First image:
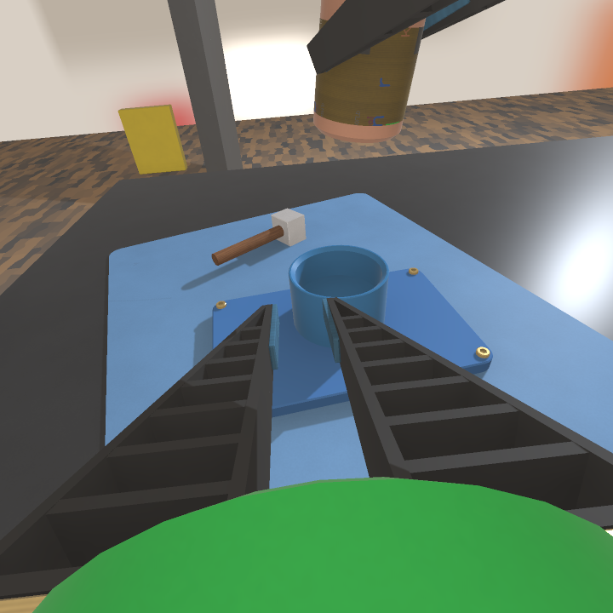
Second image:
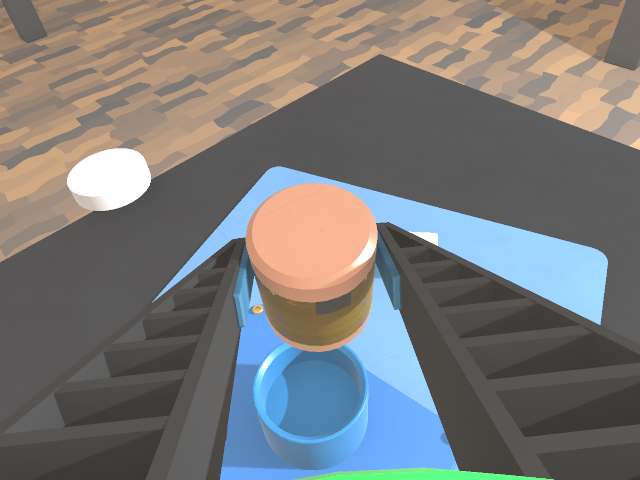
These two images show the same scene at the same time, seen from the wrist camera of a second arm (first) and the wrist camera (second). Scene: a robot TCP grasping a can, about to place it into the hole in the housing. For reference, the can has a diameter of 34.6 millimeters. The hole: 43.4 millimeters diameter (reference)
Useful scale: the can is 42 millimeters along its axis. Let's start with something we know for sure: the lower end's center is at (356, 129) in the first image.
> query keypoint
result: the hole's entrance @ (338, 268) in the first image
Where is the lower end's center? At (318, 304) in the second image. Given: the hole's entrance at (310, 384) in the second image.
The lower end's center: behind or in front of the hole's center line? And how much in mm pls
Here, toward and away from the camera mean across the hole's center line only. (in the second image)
4.8 mm in front
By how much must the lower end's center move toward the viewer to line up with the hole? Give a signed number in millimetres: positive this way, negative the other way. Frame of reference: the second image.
-4.8
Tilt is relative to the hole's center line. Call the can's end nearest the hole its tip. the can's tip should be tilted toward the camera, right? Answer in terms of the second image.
yes
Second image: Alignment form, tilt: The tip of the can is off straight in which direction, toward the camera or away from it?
The tip is off straight by 8° away from the camera.
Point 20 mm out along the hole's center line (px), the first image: (337, 232)
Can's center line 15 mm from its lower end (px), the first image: (362, 86)
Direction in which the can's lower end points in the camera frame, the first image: [-0.05, 0.73, 0.68]
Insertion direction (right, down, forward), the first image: [0.07, 0.78, 0.62]
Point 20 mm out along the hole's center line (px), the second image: (306, 360)
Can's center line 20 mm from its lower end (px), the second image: (315, 272)
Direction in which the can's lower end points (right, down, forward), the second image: [0.05, 0.58, 0.81]
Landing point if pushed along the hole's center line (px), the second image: (328, 392)
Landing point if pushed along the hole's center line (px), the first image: (353, 264)
